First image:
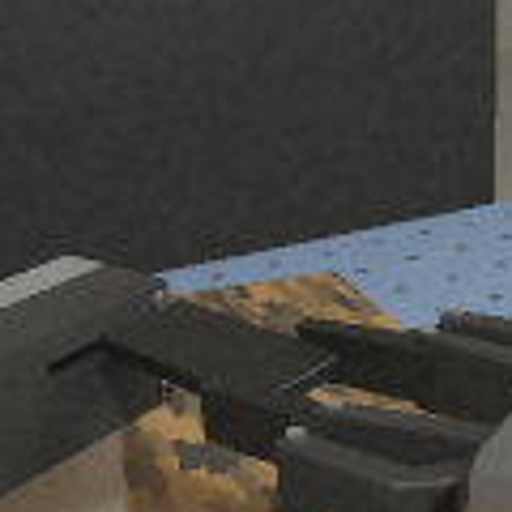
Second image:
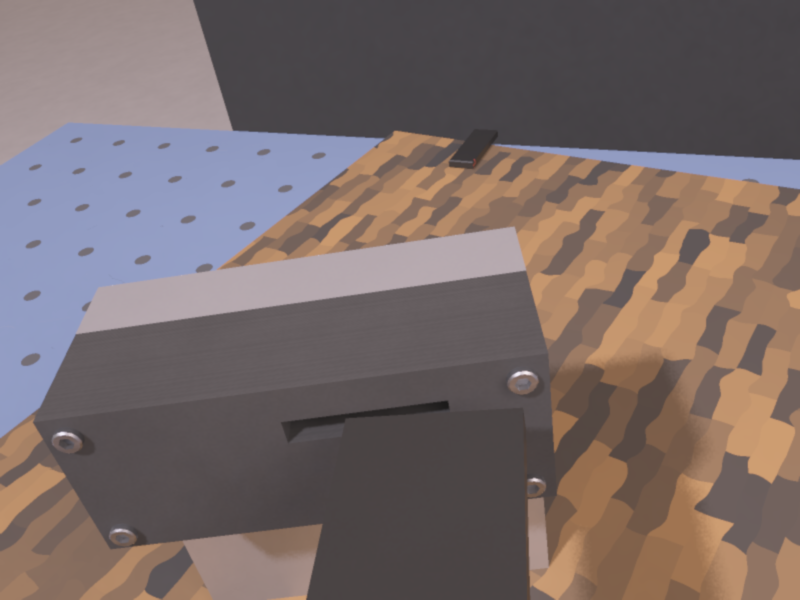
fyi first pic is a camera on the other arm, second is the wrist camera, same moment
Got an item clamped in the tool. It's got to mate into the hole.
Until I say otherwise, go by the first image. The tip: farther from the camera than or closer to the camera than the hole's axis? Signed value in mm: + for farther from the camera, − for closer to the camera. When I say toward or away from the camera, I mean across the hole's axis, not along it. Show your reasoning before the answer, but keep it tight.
The first image: tip at [141, 324], hole at [89, 354]
The second image: tip at [434, 422], hole at [366, 422]
Let g be the gap along the axis, d the offset away from the first image's camera, and s the offset downward in the first image
s ≈ -13.0 mm
In the first image it looks 12.5 mm out along the axis: 0.74 g + 0.67 d + 0.02 s = 12.5
In the second image it looks 13.0 mm across the axis (right is positive): 0.94 d - 0.35 s = 13.0
Solving: g = 9.1 mm, d = 9.0 mm
So: +9.0
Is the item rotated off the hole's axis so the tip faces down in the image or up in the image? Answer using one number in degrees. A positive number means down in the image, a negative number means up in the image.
-4
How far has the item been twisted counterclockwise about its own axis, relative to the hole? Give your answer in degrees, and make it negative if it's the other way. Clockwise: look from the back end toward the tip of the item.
+2
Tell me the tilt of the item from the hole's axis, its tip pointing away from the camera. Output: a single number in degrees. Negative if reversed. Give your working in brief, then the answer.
Tip at [141, 324]
50 mm back along its center line: [262, 371]
If it were straight, that would be at [277, 362]
The difference has a component of 10.6 px closer to the camera
At about 1.94 px/mm, that's 10.6 / 1.94 = 5.5 mm
Its back end leans asin(5.5 / 50) = 6° that way, so its tip points farther from the camera
So: +6
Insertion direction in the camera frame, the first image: [-0.73, -0.19, 0.65]
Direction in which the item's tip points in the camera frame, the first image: [-0.64, -0.23, 0.73]
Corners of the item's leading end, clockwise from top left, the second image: [345, 417], [522, 406], [525, 427], [352, 437]
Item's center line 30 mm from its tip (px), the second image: [421, 559]
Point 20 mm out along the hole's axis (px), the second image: [365, 499]
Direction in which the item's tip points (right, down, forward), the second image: [0.11, -0.61, 0.78]
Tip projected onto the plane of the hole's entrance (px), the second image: [432, 390]
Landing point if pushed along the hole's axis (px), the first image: [120, 318]
